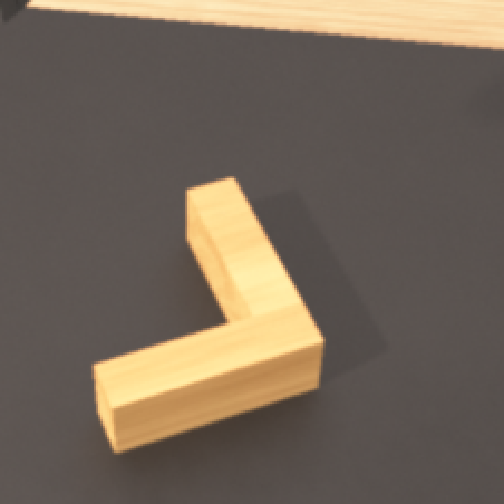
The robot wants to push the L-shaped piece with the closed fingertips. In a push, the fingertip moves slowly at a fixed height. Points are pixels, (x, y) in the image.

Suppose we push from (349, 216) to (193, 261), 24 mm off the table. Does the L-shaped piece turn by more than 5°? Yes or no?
Yes

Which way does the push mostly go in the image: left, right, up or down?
left
